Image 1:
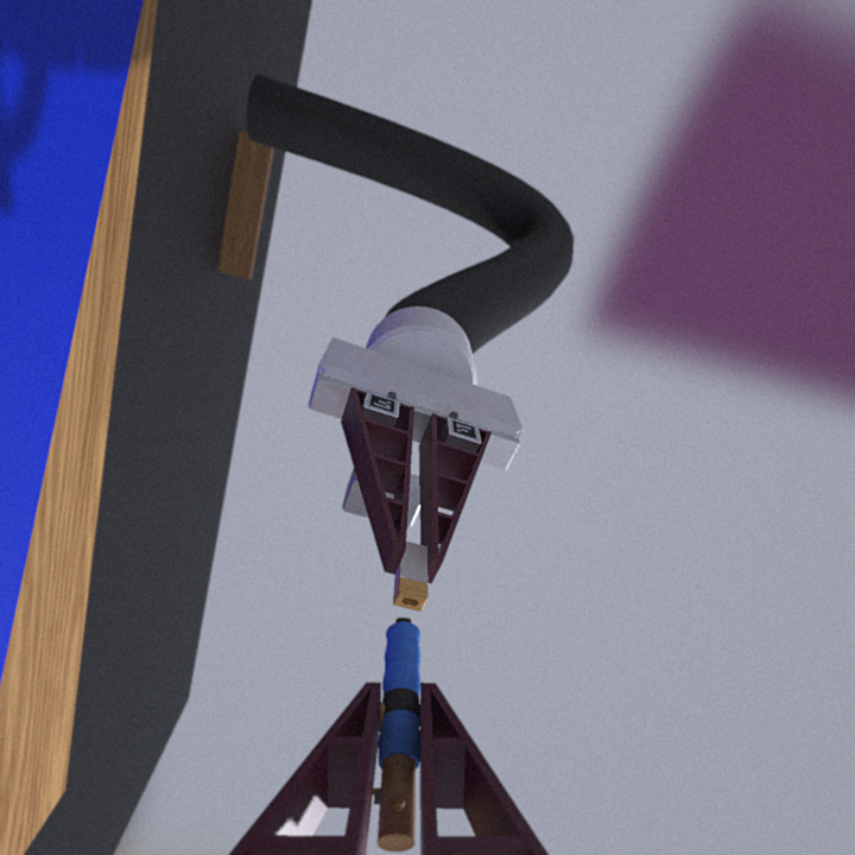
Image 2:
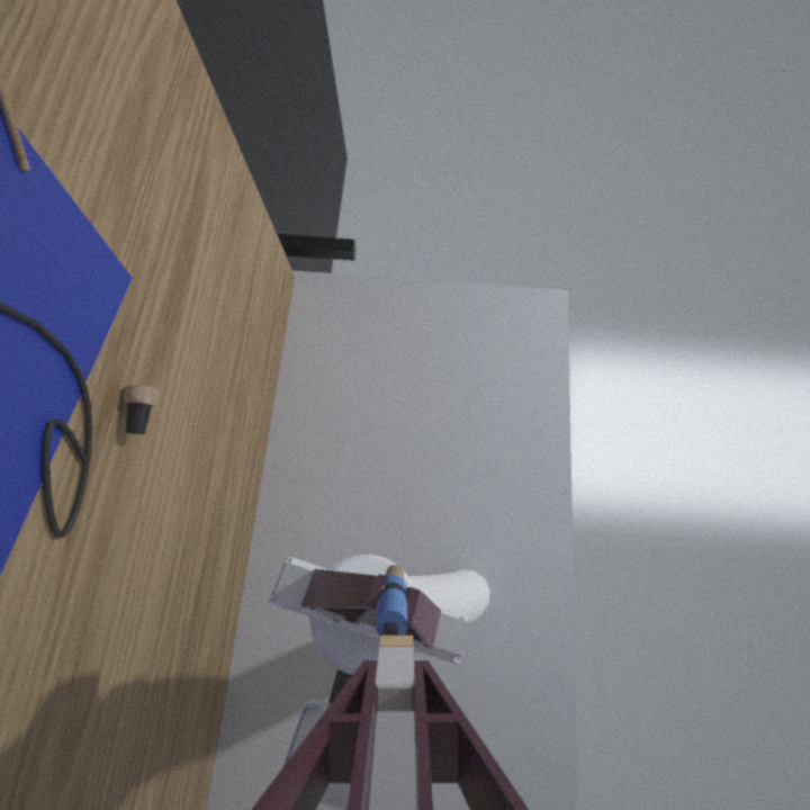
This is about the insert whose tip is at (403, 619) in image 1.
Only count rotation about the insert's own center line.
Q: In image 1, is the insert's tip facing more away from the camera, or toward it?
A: away
